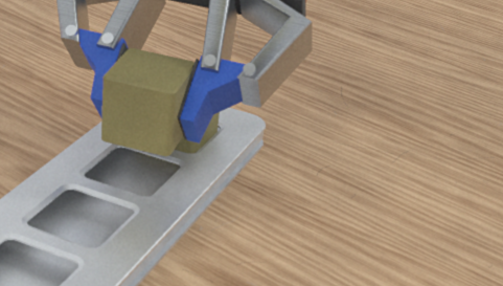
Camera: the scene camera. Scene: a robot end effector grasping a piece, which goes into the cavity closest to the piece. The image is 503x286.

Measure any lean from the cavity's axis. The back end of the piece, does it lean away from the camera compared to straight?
No
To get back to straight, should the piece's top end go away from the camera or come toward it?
Away
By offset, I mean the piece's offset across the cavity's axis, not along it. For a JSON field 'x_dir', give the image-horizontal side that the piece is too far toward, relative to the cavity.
right
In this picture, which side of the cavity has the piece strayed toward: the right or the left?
It has strayed toward the right.
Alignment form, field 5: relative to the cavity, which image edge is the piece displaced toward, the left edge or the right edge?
Right edge
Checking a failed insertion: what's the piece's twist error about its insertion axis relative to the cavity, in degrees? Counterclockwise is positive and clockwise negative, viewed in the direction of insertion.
8°
